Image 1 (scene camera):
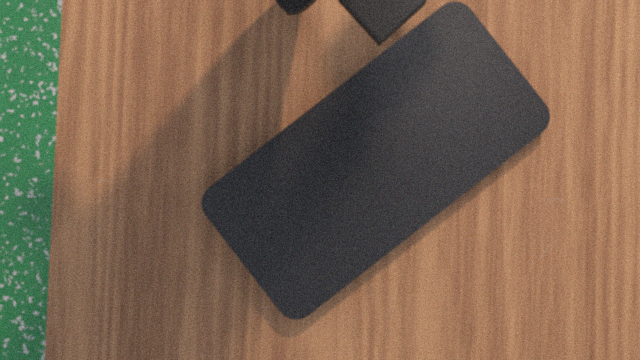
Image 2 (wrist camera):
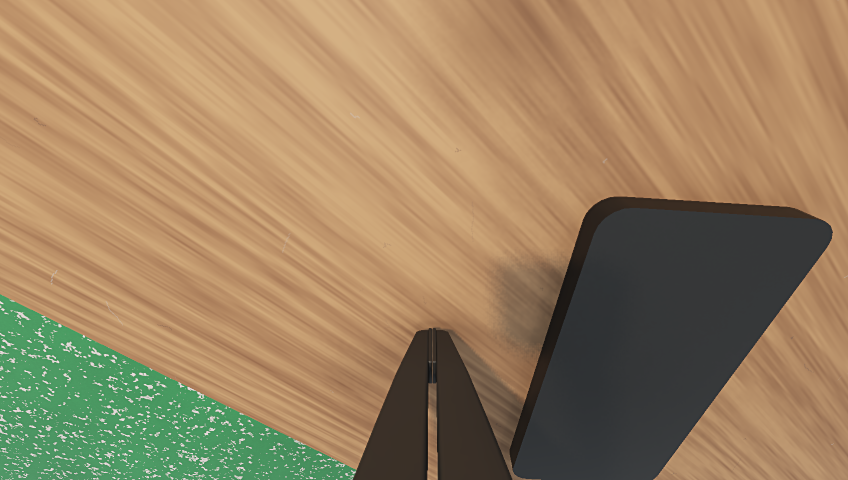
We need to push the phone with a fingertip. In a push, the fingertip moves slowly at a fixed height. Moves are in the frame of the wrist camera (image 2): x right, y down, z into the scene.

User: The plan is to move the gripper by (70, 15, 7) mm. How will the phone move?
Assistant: It slides along with almost no turn.

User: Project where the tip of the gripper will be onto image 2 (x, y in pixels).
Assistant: (618, 374)

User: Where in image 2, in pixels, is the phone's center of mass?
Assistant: (627, 374)

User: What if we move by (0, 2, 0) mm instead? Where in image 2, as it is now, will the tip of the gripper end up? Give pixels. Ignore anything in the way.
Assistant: (432, 343)

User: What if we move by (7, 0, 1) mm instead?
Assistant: (450, 338)

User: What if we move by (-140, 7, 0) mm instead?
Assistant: (38, 359)

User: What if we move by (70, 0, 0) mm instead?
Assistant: (629, 338)
